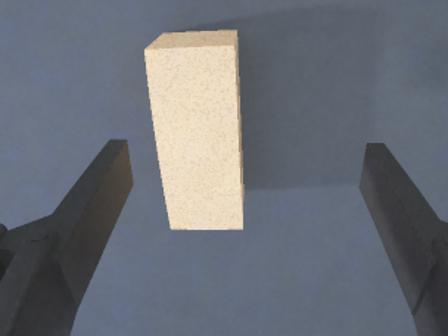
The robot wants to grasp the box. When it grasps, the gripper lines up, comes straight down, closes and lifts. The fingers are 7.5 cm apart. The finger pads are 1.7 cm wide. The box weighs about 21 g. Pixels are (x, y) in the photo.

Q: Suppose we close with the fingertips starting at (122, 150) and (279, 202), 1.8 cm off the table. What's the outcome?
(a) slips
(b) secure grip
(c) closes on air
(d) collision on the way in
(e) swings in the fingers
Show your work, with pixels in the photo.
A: Way in: clear.
The fingers overlap it by 1.3 cm from their tips.
Width at the pads: 4.0 cm
Once gripped, the pads press on it about 5° from head-on.
Weight: about 21 g
Center of mass: (201, 132), 2.2 cm horizontally from the middle of where it's gripped
The pads can hold that.
Answer: b
